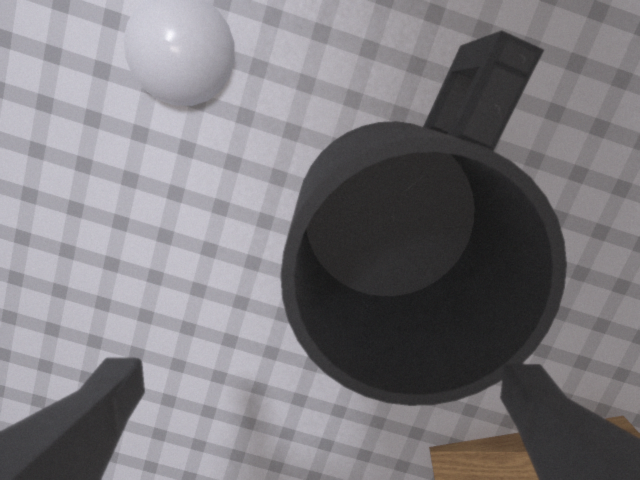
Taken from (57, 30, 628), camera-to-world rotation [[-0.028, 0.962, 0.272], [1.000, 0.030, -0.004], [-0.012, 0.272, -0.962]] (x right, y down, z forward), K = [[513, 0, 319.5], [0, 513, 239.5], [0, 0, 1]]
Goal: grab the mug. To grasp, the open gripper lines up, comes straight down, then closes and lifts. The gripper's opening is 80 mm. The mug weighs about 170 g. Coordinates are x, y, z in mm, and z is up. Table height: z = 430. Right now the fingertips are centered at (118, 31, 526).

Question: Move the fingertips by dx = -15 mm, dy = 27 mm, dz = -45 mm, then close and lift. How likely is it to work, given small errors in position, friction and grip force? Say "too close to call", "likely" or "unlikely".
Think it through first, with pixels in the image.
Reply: Open fingertips: (280, 255) and (547, 259)
Their height above the table: 51 mm
Way in: clear.
The fingers overlap it by 24 mm from their tips.
Width at the pads: 71 mm
Once gripped, the pads press on it head-on.
Weight: about 170 g
Center of mass: (407, 220), 7 mm horizontally from the middle of where it's gripped
The pads can hold that.
Answer: likely
